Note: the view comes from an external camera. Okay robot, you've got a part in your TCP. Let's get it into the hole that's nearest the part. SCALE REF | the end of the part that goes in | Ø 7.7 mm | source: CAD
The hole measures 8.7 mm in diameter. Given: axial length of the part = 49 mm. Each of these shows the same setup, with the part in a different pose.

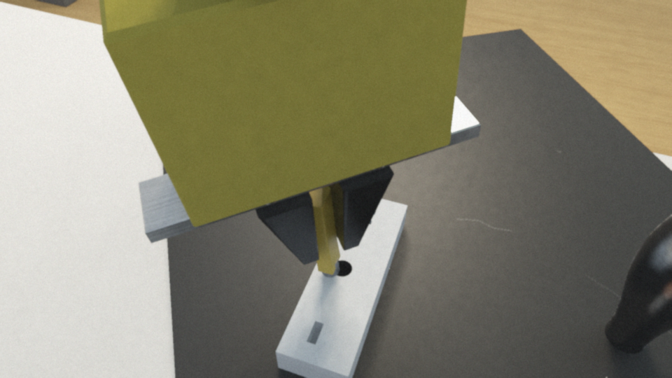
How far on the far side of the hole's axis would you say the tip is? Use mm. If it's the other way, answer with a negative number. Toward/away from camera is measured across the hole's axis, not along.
-2.5
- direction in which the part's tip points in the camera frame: [0.08, 0.65, 0.76]
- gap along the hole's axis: 1.6 mm

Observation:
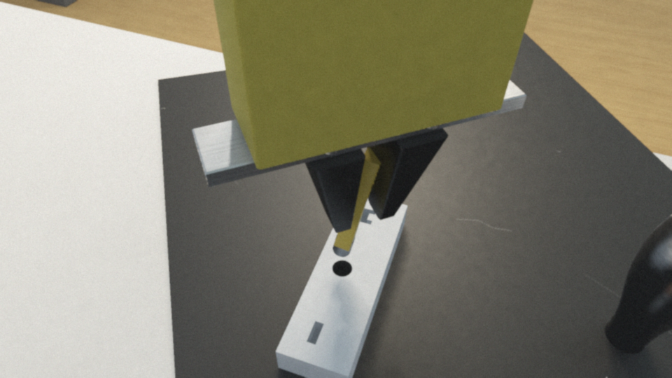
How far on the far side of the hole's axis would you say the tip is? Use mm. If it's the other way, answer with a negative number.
1.9
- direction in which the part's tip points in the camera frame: [-0.24, 0.77, 0.59]
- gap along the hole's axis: 9.5 mm
